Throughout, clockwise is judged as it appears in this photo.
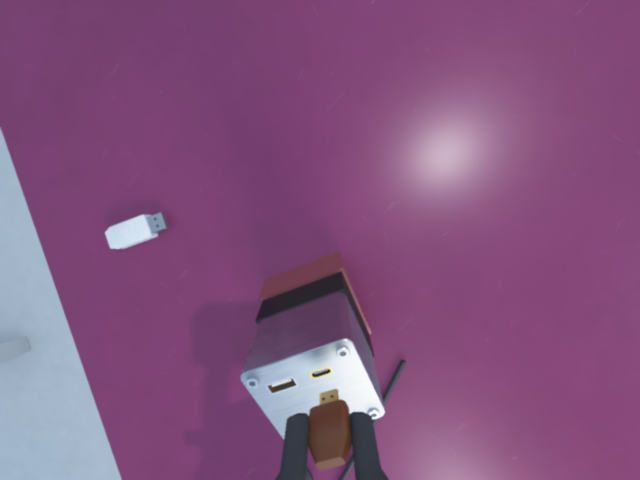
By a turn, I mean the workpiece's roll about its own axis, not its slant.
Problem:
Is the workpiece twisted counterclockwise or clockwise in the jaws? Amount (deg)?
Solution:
Counterclockwise, 20°

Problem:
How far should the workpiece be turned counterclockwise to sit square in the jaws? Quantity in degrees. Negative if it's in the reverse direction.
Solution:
-20
